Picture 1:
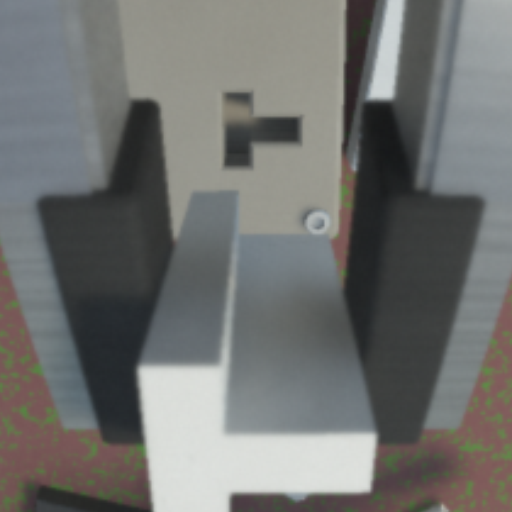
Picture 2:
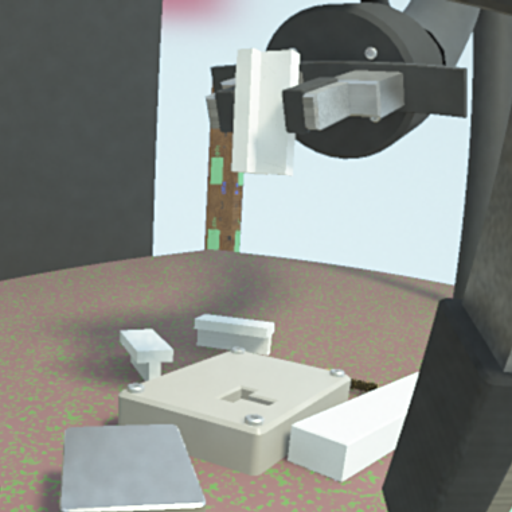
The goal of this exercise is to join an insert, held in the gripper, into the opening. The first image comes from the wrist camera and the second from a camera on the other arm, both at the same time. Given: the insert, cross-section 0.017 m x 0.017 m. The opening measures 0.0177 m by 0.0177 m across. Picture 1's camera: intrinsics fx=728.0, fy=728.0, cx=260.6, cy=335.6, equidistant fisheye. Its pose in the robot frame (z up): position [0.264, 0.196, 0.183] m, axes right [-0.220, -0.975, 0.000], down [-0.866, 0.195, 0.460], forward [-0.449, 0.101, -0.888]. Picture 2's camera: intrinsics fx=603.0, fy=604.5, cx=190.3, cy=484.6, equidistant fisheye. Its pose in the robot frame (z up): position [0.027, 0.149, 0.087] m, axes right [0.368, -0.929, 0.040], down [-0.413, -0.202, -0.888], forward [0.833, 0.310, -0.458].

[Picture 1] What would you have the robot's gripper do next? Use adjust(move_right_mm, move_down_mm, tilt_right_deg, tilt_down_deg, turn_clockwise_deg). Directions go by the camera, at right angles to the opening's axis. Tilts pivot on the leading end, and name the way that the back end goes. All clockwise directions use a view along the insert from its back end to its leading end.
adjust(-0.1, 0.0, 0, 0, 0)
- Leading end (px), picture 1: (261, 254)
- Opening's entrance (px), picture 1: (260, 130)
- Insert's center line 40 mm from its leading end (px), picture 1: (260, 440)
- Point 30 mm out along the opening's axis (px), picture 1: (260, 160)
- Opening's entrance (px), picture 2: (250, 397)
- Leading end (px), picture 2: (266, 173)
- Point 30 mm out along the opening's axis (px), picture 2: (256, 317)
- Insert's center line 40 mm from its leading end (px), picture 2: (271, 61)
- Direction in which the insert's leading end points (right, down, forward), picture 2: [-0.04, 0.89, 0.46]
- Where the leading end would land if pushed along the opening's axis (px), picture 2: (250, 397)
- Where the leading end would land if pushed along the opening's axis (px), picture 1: (261, 130)
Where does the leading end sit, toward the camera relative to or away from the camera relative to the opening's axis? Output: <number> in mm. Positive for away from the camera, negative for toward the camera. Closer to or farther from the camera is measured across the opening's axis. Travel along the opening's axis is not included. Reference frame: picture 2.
-0.1
